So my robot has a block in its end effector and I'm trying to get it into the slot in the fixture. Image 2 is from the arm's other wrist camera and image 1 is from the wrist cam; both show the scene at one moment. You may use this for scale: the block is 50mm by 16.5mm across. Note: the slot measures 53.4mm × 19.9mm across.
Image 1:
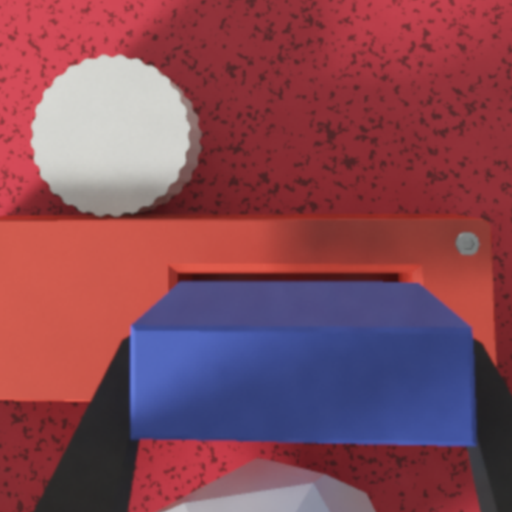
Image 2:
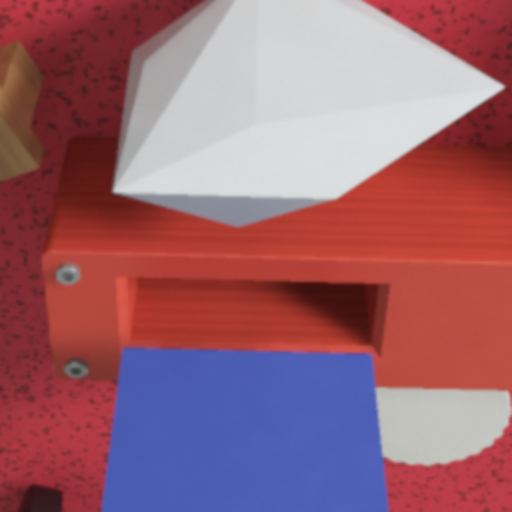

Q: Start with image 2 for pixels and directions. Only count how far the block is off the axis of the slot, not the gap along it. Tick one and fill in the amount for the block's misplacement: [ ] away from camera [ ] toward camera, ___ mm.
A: Away from camera, 1.2 mm
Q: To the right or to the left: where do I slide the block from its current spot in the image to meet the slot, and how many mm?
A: To the right, 1.0 mm
